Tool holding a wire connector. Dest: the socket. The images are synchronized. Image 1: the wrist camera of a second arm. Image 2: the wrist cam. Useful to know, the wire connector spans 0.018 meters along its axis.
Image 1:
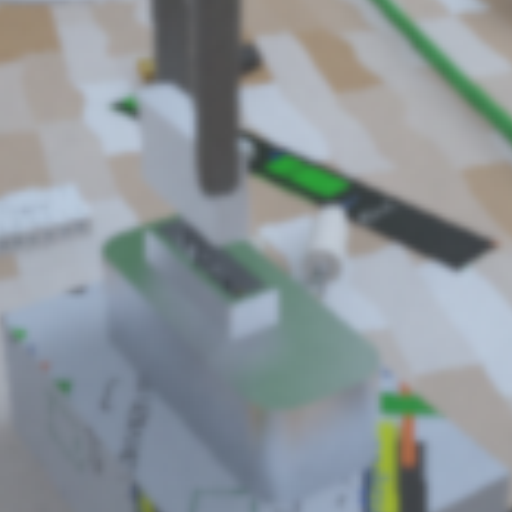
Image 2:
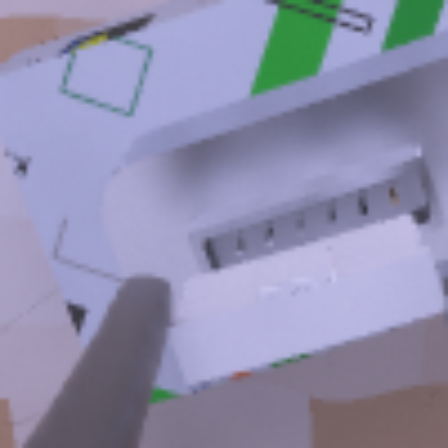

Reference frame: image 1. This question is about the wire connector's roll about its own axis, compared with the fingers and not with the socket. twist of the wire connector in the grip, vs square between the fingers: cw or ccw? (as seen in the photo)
ccw
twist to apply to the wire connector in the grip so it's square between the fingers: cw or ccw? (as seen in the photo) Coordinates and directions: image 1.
cw
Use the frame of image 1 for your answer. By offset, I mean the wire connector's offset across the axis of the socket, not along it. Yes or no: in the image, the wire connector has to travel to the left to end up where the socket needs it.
No
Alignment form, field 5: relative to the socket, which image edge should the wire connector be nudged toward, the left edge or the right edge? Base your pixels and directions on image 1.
Right edge
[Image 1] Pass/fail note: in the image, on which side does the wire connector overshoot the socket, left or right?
Left
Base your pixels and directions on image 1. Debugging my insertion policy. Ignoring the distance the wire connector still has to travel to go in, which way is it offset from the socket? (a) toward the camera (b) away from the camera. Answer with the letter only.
b
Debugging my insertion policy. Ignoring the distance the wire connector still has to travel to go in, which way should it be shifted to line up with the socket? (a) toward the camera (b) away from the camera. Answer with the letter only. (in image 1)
a
